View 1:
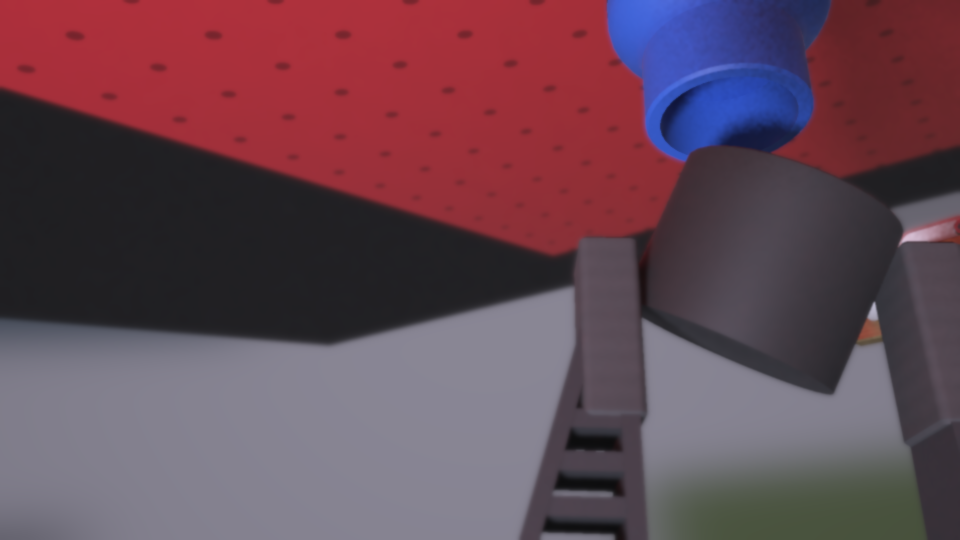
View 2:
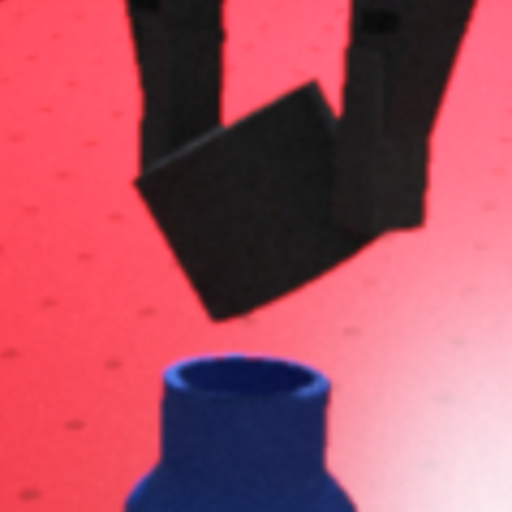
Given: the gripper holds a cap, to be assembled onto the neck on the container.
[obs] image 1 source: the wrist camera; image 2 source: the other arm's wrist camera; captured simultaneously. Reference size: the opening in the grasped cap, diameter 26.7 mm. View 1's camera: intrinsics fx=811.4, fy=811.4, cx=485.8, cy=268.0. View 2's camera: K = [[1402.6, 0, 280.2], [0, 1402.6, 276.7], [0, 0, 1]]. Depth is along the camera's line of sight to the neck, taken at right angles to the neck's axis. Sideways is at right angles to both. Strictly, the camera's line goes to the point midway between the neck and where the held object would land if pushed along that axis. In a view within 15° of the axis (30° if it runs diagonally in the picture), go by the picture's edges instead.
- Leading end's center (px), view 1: (790, 195)
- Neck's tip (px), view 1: (727, 120)
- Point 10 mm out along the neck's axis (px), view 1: (734, 175)
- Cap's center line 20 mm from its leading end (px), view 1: (732, 326)
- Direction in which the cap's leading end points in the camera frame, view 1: [0.42, -0.90, 0.06]
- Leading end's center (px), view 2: (302, 271)
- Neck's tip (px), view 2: (246, 375)
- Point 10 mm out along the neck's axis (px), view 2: (249, 308)
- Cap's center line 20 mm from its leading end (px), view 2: (233, 147)
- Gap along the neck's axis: 16.0 mm
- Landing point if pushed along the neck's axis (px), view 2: (297, 379)
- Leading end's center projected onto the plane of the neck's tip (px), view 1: (777, 103)
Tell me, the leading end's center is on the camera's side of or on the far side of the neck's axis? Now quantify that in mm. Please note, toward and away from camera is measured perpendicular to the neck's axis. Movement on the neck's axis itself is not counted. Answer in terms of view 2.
Camera's side, 1.3 mm
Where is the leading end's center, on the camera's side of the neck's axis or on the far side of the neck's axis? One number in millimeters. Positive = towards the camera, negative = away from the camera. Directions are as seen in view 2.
1.3
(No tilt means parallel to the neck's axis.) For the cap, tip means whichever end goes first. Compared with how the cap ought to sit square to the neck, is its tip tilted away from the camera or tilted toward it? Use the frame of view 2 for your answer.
Toward it
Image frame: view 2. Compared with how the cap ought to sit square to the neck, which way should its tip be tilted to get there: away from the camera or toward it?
Away from the camera
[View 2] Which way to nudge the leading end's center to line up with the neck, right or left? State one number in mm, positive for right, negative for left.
-7.4
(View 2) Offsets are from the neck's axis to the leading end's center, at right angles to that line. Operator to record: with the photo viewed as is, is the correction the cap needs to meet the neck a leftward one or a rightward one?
Leftward
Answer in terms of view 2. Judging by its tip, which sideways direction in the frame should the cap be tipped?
Left
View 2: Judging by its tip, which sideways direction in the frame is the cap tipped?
Right
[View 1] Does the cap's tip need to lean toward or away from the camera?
It needs to lean away from the camera.
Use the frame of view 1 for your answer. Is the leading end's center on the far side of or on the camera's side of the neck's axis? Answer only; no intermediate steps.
Camera's side
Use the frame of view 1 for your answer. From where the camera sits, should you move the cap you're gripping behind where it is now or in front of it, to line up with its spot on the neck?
Behind
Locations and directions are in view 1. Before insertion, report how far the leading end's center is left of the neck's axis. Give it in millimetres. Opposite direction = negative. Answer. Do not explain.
-7.2
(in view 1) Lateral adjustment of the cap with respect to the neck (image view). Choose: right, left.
Left
